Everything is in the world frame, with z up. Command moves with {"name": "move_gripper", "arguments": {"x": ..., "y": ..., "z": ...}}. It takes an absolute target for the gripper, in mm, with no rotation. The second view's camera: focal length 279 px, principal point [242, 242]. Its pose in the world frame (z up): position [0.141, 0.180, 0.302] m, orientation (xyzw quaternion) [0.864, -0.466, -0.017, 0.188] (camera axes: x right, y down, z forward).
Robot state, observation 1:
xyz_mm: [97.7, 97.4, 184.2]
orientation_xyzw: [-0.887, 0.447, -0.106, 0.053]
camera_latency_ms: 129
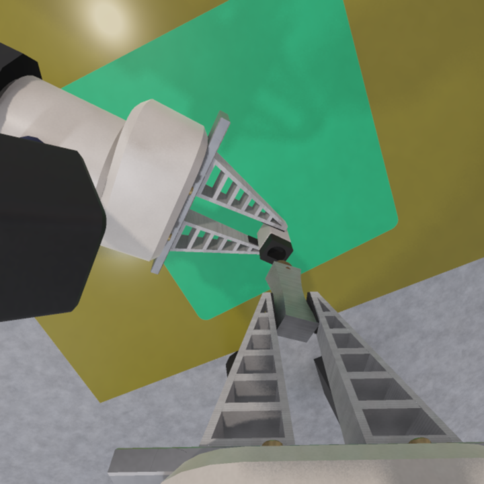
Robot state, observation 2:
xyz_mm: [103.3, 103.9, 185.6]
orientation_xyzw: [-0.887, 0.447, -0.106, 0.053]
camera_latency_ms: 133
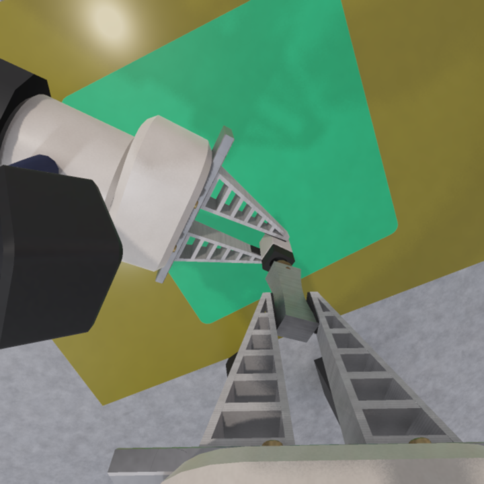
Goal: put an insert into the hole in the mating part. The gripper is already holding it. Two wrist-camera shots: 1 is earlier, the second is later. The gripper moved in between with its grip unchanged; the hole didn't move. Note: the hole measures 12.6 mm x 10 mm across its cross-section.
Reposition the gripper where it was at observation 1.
{"name": "move_gripper", "arguments": {"x": 97.7, "y": 97.4, "z": 184.2}}
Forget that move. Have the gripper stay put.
{"name": "move_gripper", "arguments": {"x": 103.3, "y": 103.9, "z": 185.6}}
